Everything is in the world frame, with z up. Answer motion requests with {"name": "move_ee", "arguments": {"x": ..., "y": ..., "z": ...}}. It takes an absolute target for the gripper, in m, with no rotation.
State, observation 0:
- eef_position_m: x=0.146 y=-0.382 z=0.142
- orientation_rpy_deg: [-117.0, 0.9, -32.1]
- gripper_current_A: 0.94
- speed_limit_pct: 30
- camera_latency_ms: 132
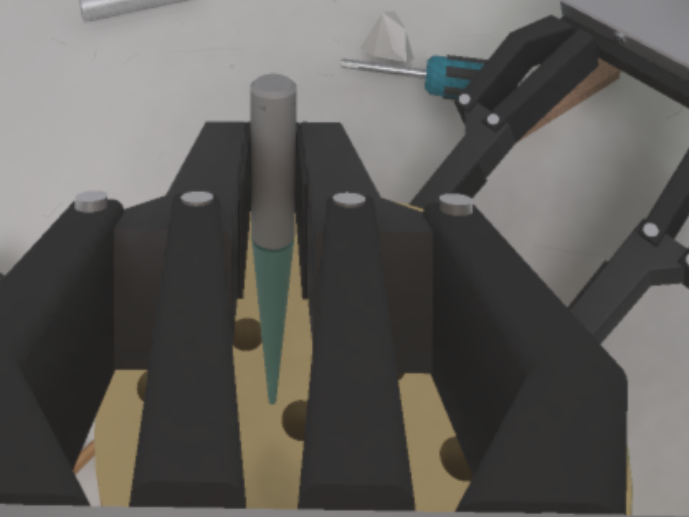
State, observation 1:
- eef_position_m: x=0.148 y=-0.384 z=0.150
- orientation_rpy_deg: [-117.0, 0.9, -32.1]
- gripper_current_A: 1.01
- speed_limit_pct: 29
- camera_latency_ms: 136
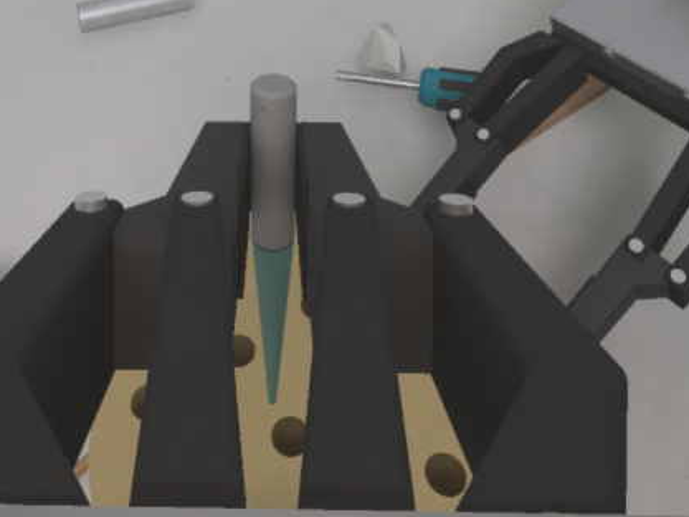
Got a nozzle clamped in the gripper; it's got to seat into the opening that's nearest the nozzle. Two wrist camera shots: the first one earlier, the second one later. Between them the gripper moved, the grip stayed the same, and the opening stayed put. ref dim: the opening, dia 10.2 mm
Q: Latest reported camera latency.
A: 136 ms
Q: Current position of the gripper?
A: x=0.148 y=-0.384 z=0.150
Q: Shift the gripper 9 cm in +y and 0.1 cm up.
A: {"name": "move_ee", "arguments": {"x": 0.148, "y": -0.294, "z": 0.151}}
